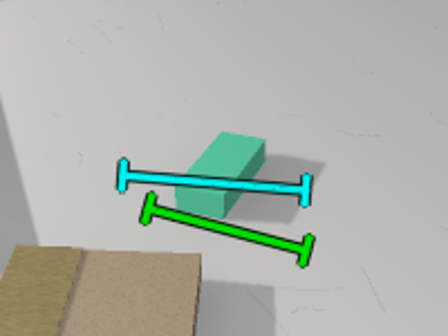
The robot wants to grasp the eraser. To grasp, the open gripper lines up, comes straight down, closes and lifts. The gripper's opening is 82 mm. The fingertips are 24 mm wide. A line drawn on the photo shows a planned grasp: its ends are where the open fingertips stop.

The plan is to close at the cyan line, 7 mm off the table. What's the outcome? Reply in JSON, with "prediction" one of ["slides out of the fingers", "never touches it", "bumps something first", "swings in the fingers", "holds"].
{"prediction": "holds"}
